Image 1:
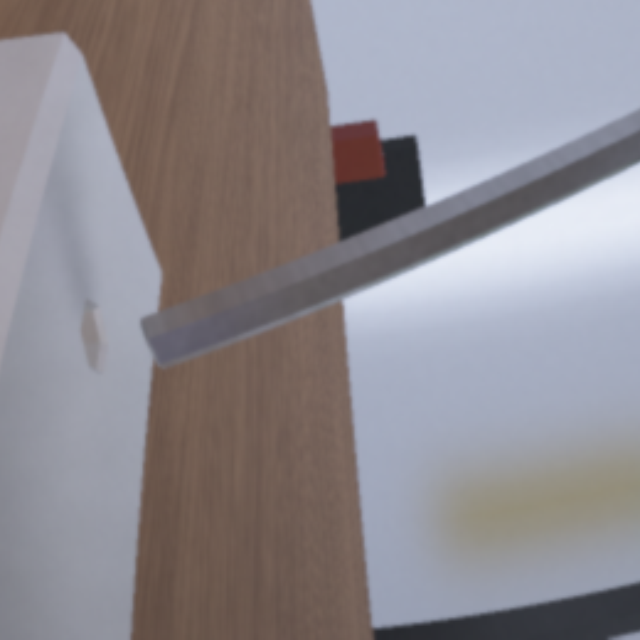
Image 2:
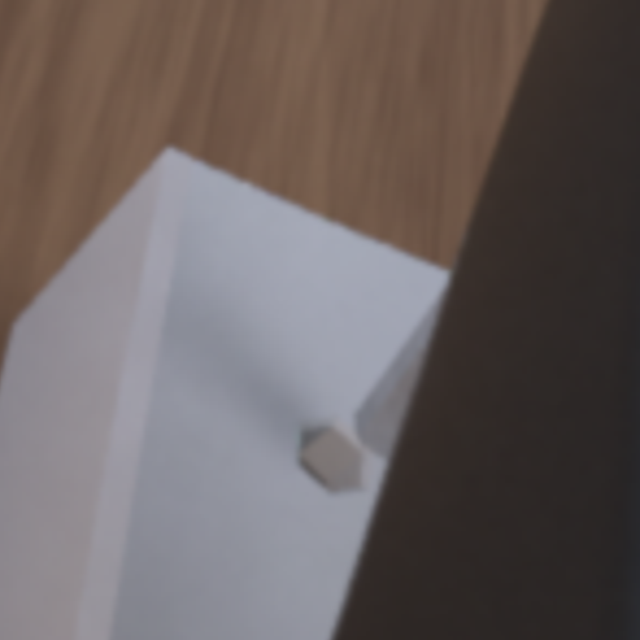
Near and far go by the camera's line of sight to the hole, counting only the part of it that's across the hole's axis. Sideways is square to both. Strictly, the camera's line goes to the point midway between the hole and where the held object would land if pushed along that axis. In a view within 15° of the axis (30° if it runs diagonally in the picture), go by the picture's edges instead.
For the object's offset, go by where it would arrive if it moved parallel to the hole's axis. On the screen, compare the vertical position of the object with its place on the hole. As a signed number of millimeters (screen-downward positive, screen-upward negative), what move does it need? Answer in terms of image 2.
-1.0 mm
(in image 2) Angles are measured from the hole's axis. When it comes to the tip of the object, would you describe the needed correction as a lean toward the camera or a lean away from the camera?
Away
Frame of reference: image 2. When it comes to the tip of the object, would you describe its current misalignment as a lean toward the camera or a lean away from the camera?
Toward
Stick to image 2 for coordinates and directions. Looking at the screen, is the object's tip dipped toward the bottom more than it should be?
Yes
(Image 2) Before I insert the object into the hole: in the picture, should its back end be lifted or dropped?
Dropped
